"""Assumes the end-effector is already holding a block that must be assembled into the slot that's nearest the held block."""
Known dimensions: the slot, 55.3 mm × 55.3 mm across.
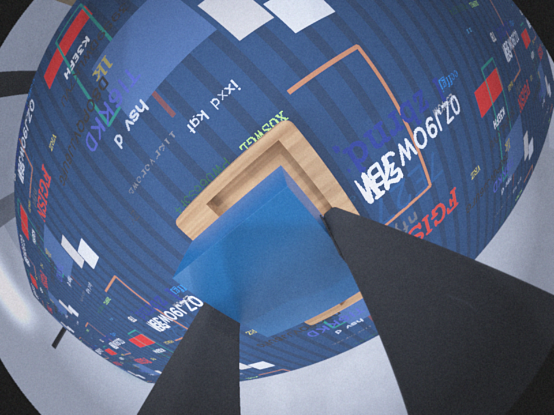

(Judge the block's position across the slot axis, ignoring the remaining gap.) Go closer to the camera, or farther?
Closer.
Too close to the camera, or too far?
Too far.
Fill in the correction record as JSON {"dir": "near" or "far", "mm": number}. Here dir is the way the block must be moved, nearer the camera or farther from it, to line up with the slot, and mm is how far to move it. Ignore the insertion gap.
{"dir": "near", "mm": 2}
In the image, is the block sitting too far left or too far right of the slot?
Left
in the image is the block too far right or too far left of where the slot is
too far left
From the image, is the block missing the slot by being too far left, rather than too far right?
Yes
